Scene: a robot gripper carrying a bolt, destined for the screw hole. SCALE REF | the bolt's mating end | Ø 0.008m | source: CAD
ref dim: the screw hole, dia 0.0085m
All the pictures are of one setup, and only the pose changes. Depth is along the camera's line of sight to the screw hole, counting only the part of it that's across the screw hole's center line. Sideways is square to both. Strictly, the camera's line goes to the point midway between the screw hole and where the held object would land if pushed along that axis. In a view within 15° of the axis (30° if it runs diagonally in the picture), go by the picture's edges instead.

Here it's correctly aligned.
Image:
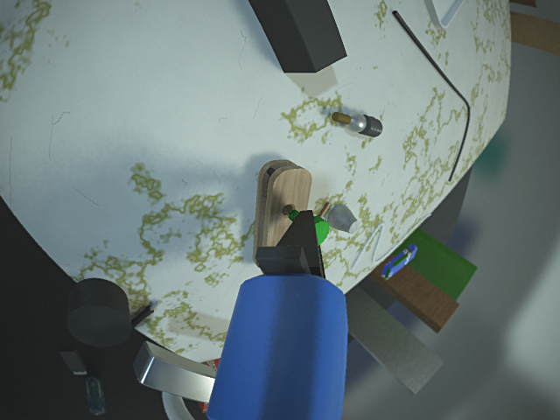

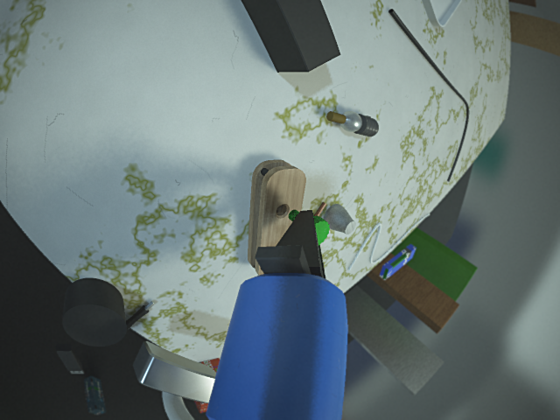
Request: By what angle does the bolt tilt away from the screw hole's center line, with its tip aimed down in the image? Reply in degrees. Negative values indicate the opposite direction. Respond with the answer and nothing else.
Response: 0
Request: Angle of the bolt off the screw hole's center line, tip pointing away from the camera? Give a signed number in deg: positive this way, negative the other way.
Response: 0
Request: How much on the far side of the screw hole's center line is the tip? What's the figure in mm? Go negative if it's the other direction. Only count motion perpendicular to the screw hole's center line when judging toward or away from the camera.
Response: 2.8
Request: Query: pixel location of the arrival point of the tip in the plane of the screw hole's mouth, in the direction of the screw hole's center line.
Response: [287, 210]
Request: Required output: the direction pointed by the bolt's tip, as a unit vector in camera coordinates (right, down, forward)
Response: [-0.52, -0.45, 0.72]
